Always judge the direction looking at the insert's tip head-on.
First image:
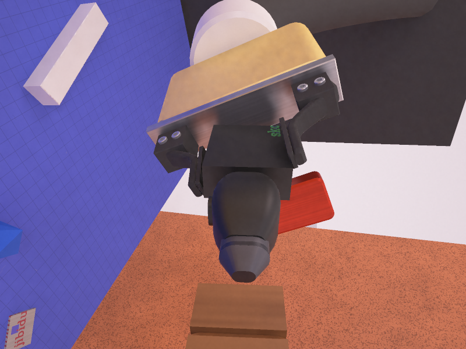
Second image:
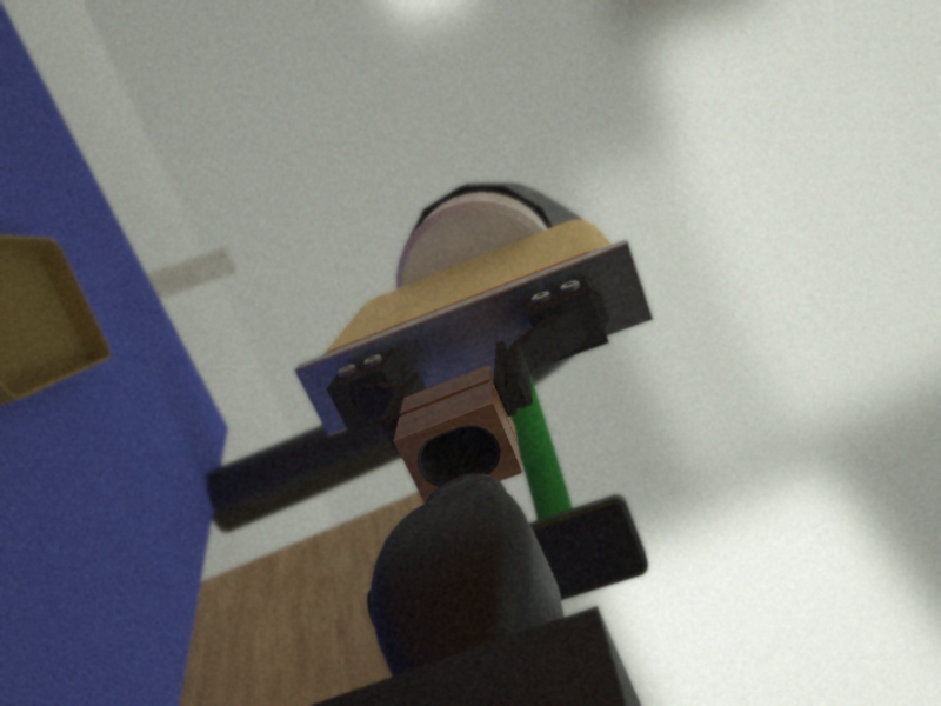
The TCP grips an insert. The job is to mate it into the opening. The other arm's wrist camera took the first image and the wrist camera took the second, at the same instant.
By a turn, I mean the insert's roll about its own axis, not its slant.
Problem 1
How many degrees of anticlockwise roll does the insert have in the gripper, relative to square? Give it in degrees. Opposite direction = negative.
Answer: -22
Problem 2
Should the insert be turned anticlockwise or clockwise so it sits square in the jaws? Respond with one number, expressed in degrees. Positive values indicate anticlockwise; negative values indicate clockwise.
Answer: 22
